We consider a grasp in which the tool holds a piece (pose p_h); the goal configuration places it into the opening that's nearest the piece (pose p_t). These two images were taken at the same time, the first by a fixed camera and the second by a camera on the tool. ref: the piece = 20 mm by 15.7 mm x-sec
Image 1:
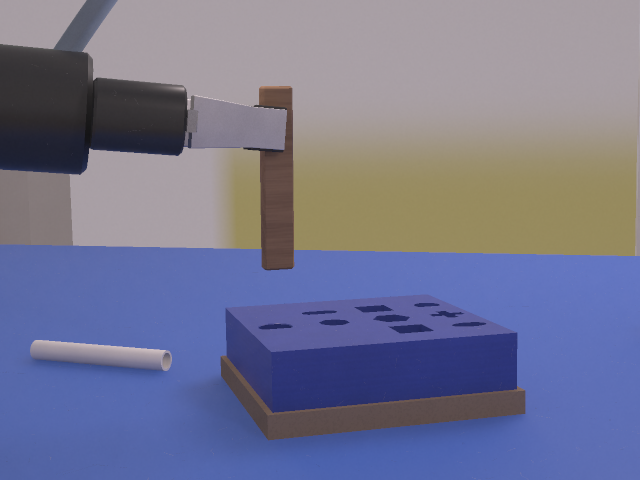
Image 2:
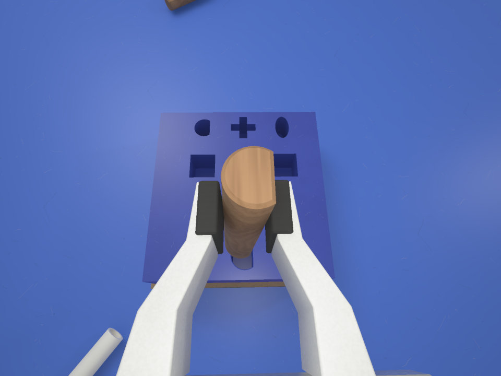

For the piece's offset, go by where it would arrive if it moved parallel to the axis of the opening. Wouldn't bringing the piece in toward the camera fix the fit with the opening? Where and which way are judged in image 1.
Yes
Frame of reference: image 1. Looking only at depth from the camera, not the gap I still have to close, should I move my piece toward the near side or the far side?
Toward the near side.
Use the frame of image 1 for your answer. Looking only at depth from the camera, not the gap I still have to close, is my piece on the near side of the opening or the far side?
It's on the far side.
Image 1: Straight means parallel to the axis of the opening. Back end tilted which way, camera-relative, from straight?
Toward the camera.
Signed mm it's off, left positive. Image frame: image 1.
-2 mm
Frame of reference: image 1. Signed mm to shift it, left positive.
2 mm
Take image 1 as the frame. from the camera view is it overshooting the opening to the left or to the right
to the right
